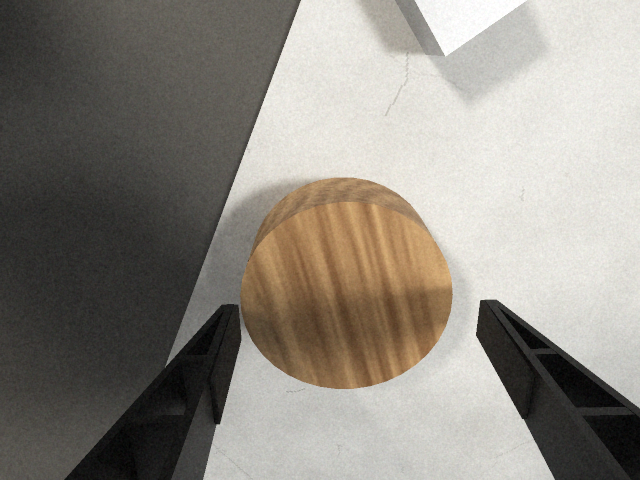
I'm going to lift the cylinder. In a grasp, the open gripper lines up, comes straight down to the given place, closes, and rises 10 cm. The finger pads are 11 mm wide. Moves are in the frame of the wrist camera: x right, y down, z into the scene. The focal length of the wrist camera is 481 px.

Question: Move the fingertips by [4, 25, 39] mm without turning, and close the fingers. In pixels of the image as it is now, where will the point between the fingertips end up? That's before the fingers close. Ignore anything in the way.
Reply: [360, 374]

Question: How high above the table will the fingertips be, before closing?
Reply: 8 mm

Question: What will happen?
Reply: The fingers miss it, and close on air.
